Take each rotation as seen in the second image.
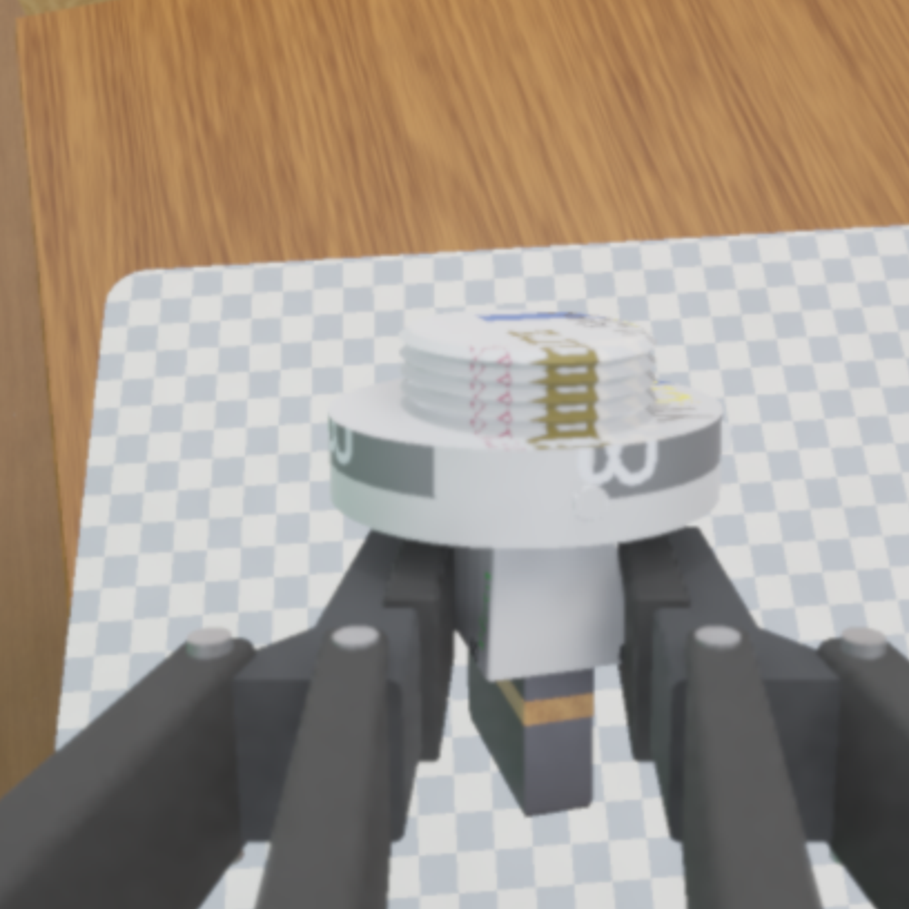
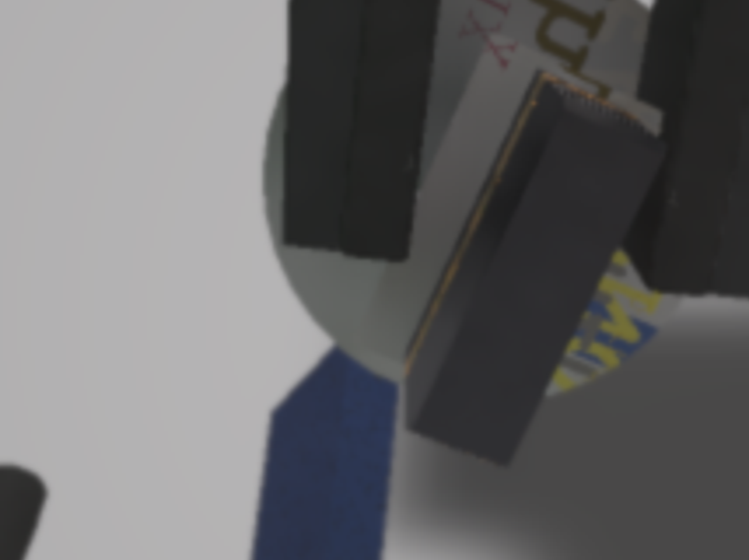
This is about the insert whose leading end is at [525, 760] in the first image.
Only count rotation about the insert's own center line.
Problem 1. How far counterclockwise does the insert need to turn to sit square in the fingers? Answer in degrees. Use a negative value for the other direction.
+17
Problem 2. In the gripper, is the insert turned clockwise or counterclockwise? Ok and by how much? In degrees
17° clockwise
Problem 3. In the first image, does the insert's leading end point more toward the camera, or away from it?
away
